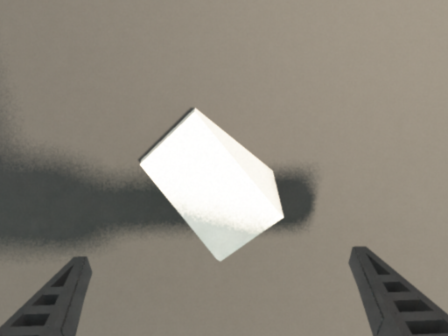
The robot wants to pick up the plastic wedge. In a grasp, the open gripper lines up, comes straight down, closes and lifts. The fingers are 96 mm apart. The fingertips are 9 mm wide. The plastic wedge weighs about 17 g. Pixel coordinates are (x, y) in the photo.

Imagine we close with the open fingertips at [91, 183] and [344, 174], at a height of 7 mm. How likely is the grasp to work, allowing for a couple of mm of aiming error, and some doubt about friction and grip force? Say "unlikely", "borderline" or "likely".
borderline
